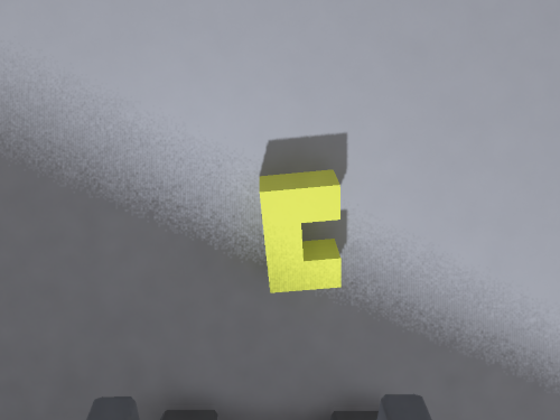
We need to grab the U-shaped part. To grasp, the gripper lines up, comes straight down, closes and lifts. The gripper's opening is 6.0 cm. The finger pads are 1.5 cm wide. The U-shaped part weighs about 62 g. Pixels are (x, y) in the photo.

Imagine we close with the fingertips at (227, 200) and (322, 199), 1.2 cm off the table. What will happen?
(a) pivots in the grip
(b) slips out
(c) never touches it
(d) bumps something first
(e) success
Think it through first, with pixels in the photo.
Way in: a finger hits the U-shaped part at (339, 215).
Answer: d
